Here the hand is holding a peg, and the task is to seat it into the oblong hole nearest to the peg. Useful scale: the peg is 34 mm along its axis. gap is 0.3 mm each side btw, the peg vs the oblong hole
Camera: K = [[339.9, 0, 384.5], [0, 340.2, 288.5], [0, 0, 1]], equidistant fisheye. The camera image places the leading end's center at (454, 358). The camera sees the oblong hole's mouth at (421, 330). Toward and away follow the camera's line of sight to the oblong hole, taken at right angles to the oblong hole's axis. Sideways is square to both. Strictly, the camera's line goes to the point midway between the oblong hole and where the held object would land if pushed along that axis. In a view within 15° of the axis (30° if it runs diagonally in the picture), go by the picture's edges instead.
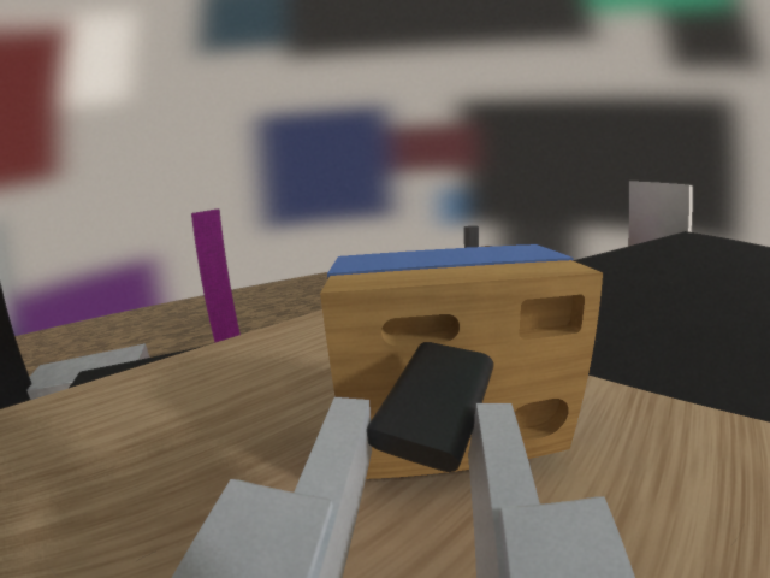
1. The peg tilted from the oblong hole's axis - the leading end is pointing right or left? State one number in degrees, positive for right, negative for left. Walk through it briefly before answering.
Leading end at (454, 358)
30 mm back along its center line: (415, 438)
If it were straight, that would be at (483, 422)
The difference has a component of 70.1 px left
At about 4.6 px/mm, that's 70.1 / 4.6 = 15.2 mm
Its rear end leans asin(15.2 / 30) = 30° that way, so its leading end points right
=> 30
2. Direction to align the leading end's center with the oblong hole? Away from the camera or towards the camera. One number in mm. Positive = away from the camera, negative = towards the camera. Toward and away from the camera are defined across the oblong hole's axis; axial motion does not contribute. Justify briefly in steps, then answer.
Leading end at (454, 358), oblong hole at (421, 330)
Gap along the axis ≈ 8.1 mm
Pushed straight in, it lands at (449, 346)
Its miss has a component of 25.9 px away from the camera
Scale that way ≈ 2.96 px/mm
Offset = 25.9 / 2.96 = 8.8 mm
=> -8.8
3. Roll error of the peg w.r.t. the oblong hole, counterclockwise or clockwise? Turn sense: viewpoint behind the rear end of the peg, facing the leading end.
Clockwise
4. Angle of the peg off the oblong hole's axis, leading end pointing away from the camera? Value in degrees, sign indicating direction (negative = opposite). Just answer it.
-3
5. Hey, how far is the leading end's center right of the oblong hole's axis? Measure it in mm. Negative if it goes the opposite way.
6.2
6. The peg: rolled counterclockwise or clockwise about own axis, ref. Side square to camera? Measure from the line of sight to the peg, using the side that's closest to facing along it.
Counterclockwise
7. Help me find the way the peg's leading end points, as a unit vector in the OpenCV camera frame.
[0.43, -0.46, 0.78]
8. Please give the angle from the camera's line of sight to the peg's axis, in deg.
42°
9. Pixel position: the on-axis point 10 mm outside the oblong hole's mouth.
(425, 344)
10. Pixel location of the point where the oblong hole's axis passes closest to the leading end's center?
(424, 341)
